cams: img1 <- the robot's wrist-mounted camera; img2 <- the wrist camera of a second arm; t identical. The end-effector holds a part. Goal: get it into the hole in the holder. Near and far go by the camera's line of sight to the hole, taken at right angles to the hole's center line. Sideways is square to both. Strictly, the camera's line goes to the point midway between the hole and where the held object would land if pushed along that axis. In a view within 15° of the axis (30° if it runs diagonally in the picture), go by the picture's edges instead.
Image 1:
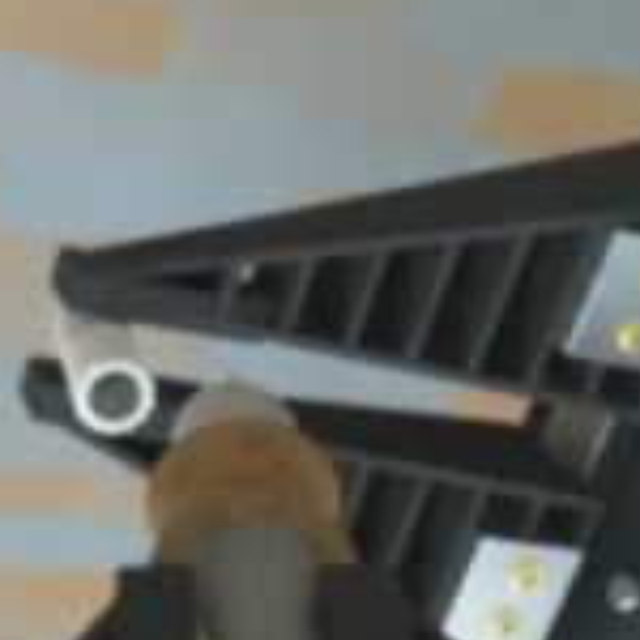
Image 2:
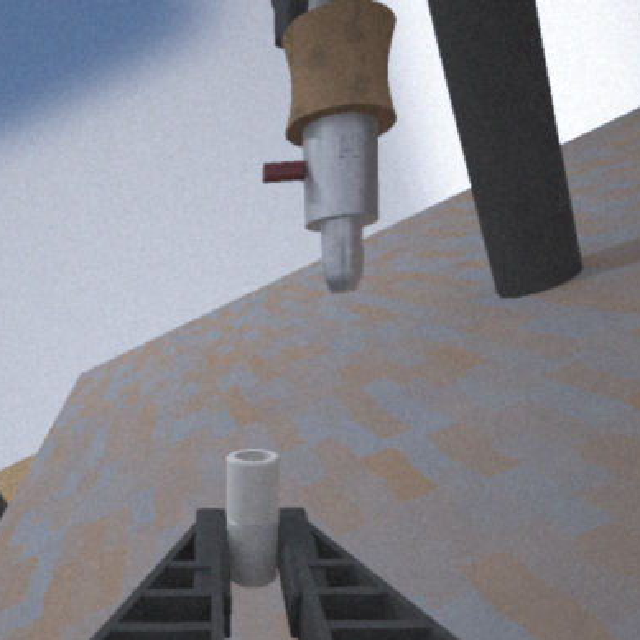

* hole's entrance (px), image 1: (115, 397)
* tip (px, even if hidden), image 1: (228, 393)
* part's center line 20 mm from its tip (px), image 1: (239, 486)
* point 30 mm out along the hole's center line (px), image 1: (157, 518)
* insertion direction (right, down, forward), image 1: [-0.13, -0.44, 0.89]
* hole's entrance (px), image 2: (253, 455)
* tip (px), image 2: (343, 291)
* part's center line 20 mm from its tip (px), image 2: (340, 154)
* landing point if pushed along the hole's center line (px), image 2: (334, 460)
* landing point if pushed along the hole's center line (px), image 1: (178, 296)
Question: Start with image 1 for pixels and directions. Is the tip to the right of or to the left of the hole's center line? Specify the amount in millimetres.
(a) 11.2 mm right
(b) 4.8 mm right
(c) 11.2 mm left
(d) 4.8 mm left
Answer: a
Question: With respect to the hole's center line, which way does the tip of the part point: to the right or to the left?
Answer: right
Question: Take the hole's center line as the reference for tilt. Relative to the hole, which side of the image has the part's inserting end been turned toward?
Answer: Right
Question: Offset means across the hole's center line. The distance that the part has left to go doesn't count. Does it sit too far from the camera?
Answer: No.
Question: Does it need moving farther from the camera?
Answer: Yes.
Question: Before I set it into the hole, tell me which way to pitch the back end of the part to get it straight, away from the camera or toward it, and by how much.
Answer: Away from the camera by 4°
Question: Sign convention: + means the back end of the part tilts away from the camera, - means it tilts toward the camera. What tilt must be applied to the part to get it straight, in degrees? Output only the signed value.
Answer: +4
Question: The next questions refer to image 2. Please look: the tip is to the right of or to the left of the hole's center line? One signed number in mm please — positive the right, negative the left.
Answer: 13.8
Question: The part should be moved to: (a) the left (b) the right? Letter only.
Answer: a
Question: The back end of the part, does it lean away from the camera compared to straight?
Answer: Yes
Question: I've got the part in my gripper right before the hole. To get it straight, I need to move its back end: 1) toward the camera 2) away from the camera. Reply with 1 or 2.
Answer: 1
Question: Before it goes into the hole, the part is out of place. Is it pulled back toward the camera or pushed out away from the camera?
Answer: Pulled back
